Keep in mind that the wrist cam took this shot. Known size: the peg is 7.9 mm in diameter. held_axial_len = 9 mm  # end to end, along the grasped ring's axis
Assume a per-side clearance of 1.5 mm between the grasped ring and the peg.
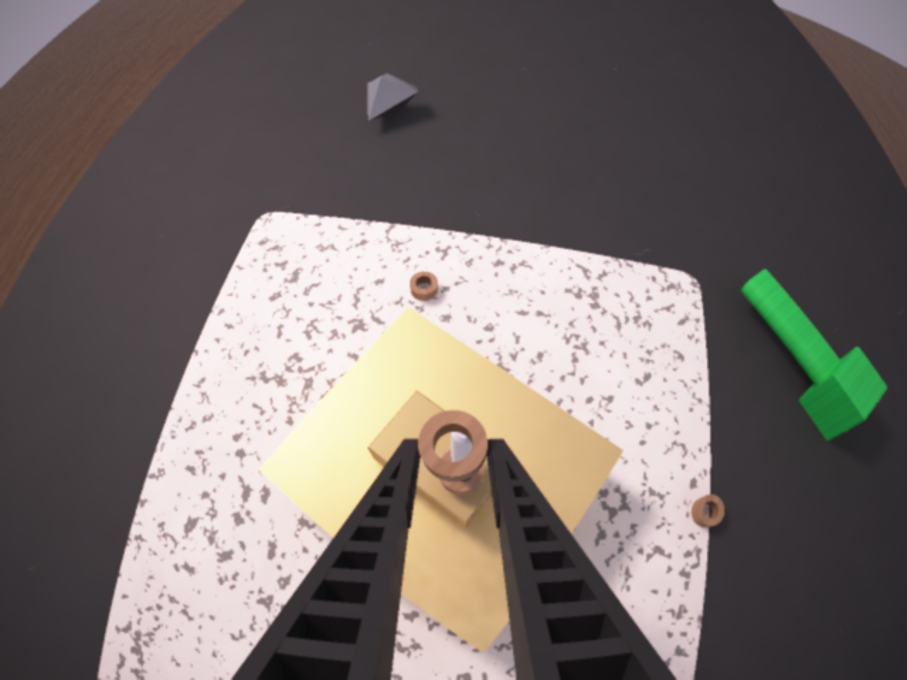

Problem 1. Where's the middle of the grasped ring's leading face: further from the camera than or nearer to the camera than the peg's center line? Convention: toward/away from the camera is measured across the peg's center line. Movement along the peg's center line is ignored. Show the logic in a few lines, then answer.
Lower end at [453, 450], peg at [464, 430]
Gap along the axis ≈ 8.5 mm
Pushed straight on, it lands at [453, 457]
Its miss has a component of 27.4 px nearer to the camera
Scale that way ≈ 3.07 px/mm
Offset = 27.4 / 3.07 = 8.9 mm
=> nearer
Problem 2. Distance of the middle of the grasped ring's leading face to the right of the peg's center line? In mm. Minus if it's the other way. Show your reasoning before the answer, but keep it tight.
Lower end at [453, 450], peg at [464, 430]
Gap along the axis ≈ 8.5 mm
Pushed straight on, it lands at [453, 457]
Its miss has a component of 9.1 px to the left
Scale that way ≈ 3.23 px/mm
Offset = 9.1 / 3.23 = 2.8 mm
=> -2.8
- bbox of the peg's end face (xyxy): [455, 422, 472, 438]
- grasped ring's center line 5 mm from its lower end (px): [453, 445]
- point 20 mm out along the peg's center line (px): [465, 408]
